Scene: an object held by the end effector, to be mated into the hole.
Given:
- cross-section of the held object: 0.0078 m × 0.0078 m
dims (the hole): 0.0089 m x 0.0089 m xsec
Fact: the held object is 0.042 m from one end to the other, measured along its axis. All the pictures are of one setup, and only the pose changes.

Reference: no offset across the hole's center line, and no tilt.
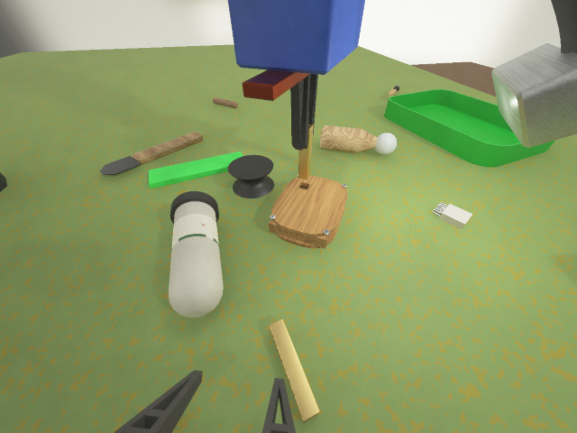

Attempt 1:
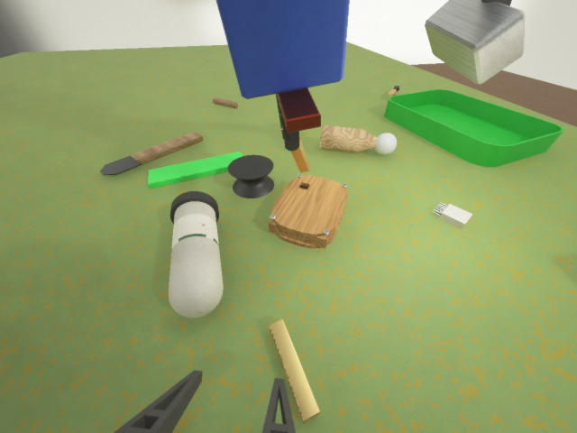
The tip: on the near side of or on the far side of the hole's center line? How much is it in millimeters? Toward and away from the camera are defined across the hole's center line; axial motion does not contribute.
5.1 mm to the far side
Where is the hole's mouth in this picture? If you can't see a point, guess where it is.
(303, 185)
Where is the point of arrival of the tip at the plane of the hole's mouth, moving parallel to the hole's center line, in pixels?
(304, 182)

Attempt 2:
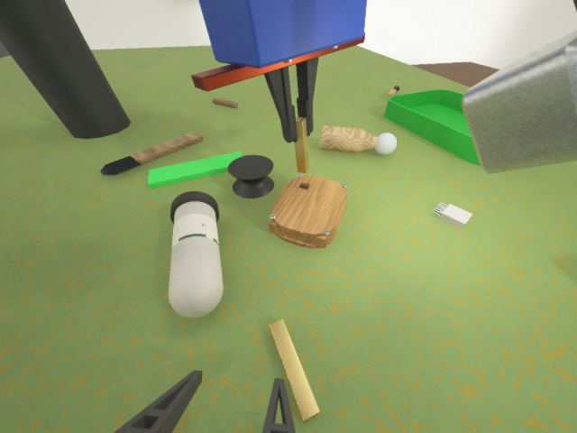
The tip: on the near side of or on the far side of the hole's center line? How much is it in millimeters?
4.4 mm to the far side
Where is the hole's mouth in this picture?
(303, 185)
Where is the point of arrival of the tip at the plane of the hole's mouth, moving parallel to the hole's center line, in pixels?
(302, 182)

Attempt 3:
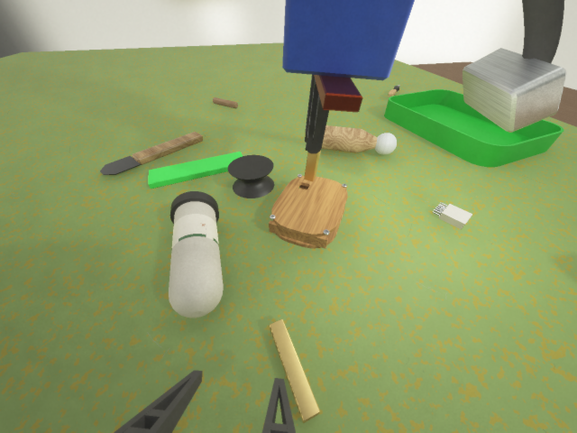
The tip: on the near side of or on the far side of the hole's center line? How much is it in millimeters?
3.9 mm to the near side
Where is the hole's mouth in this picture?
(303, 185)
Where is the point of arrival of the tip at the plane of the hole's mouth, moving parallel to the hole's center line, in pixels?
(309, 188)

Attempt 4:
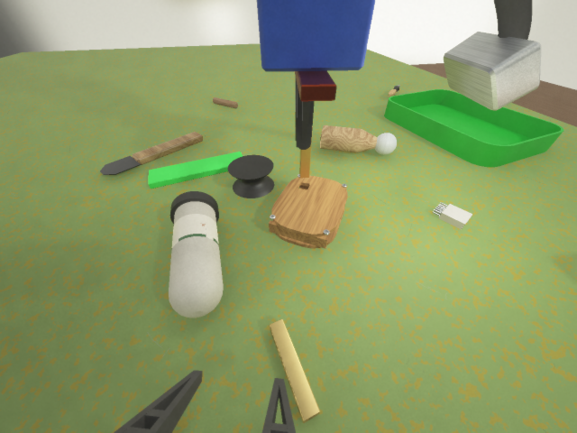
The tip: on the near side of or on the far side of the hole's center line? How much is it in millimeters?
1.3 mm to the far side
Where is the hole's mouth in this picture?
(303, 185)
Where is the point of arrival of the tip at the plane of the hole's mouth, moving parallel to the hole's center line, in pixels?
(303, 184)

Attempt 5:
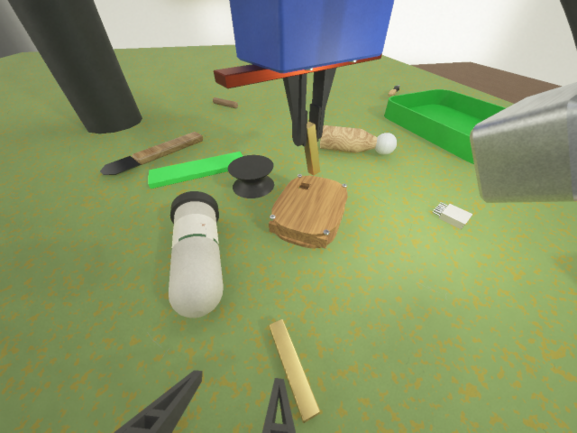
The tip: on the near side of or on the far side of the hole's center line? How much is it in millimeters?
8.9 mm to the far side
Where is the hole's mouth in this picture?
(303, 185)
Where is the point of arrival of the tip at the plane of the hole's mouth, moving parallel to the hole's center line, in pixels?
(313, 180)

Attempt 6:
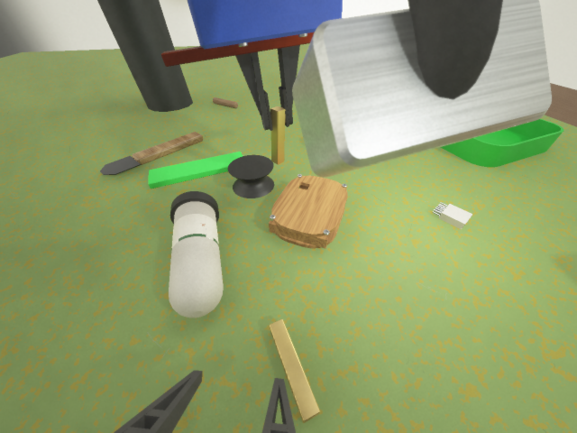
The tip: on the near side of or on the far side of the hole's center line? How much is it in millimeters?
10.1 mm to the far side
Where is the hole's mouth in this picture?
(303, 185)
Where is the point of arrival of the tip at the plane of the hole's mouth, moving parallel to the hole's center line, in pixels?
(278, 179)

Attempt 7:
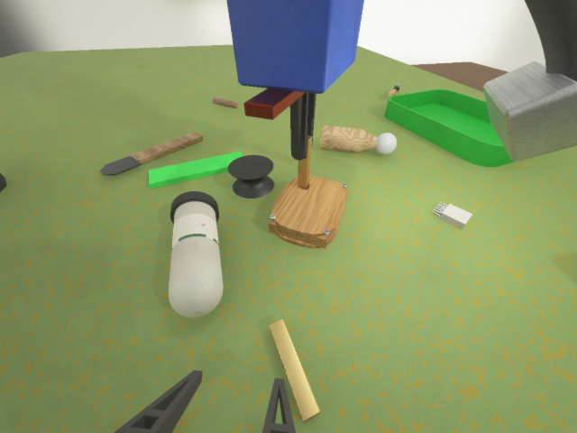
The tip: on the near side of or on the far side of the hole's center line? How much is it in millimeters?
0.0 mm
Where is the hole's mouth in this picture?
(303, 185)
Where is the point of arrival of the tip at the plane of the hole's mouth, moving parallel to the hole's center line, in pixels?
(303, 185)
